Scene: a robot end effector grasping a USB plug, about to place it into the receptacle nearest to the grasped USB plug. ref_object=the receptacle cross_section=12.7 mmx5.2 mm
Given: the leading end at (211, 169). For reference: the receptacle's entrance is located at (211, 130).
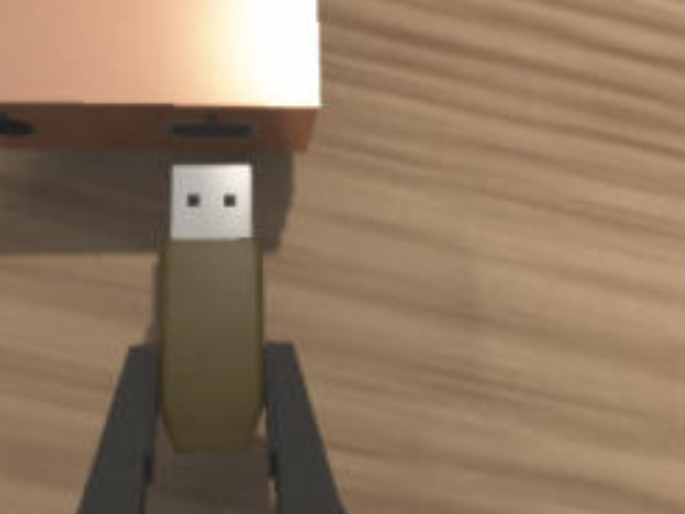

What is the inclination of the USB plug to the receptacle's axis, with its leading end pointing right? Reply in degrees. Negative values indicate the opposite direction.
0
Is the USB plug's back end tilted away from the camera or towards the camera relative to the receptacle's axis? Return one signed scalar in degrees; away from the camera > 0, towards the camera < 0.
0
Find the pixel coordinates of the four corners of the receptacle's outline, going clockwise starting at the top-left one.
(169, 123), (253, 124), (251, 136), (170, 135)
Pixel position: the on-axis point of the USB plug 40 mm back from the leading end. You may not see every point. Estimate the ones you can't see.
(212, 439)
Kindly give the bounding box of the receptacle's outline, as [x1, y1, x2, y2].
[169, 123, 253, 136]
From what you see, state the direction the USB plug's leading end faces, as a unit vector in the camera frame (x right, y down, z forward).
[-0.04, -0.95, 0.31]
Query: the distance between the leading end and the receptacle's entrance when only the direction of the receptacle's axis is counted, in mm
6 mm
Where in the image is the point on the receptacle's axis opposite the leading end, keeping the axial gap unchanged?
(211, 169)
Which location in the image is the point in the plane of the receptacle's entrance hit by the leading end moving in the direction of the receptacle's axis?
(211, 130)
